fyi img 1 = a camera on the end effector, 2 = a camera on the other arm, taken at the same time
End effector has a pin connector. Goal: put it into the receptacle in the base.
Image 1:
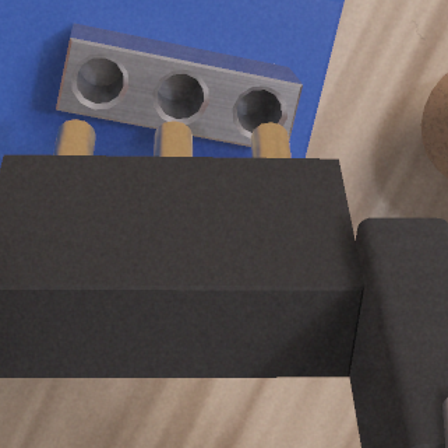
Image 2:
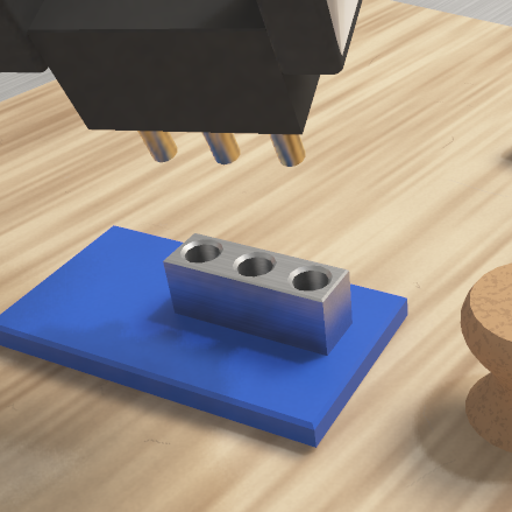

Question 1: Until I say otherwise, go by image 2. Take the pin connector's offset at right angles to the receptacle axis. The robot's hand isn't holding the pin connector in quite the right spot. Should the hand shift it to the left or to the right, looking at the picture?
It should shift it to the right.

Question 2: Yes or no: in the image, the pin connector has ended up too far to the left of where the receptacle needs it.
Yes

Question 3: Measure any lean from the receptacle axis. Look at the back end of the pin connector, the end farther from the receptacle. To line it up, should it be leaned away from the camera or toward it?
Away

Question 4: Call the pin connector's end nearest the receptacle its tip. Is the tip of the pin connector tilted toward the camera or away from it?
away

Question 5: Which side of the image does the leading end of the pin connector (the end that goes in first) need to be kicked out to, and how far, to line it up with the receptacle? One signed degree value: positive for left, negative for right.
11.7°

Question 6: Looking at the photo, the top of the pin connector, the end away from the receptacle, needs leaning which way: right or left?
right

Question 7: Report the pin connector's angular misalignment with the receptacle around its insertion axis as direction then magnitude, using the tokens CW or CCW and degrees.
CCW 11.8

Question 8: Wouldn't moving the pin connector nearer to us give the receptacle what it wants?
Yes

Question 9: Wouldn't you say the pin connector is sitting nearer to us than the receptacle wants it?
No
